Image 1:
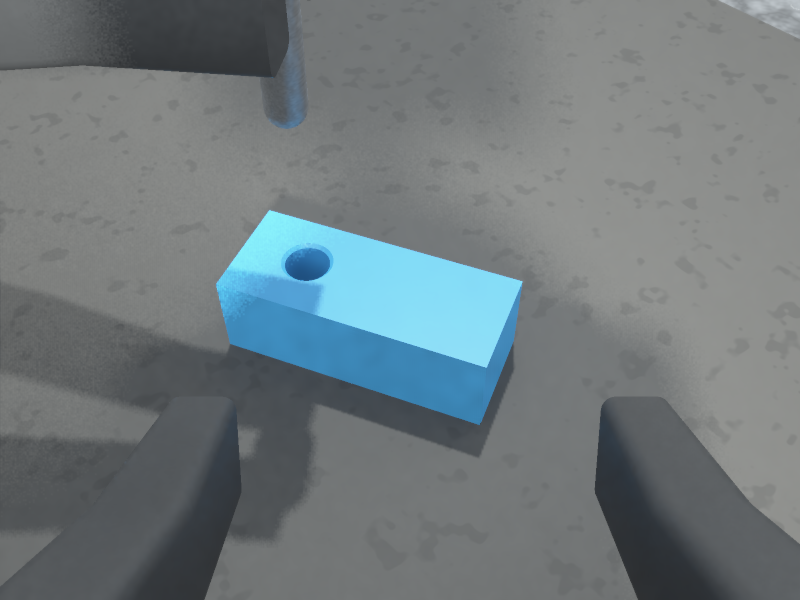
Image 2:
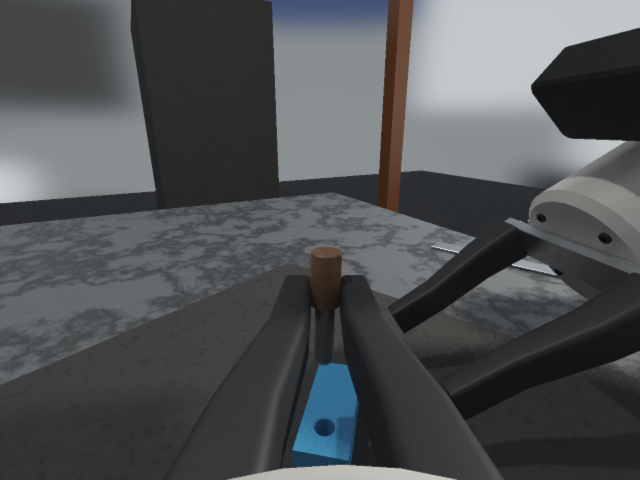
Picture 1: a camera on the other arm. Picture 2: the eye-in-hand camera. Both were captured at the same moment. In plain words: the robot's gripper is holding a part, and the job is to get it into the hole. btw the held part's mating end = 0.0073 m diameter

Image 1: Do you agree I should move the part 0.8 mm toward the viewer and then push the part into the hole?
Yes. It's already straight, so go ahead.
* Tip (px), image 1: [287, 123]
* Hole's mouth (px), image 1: [307, 261]
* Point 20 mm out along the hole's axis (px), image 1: [297, 182]
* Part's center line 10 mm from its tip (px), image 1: [282, 72]
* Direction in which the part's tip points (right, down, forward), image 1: [-0.02, 0.64, 0.77]
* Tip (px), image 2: [323, 363]
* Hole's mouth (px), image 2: [324, 426]
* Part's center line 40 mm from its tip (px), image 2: [326, 267]
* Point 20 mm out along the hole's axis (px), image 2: [325, 387]
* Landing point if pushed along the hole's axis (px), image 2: [323, 427]
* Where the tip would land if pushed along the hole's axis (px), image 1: [304, 259]
